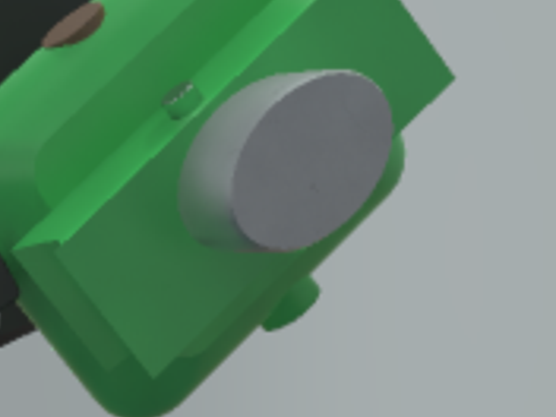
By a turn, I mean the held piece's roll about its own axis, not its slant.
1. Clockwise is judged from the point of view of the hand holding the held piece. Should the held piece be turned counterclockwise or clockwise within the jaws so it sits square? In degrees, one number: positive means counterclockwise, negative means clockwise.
10
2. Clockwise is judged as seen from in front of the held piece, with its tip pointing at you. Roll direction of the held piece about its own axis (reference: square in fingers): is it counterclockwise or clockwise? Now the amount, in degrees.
counterclockwise, 10 degrees
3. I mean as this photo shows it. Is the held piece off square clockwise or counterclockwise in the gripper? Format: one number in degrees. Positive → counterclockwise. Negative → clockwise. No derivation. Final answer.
10
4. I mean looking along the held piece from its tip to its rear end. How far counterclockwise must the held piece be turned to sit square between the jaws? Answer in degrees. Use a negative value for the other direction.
-10
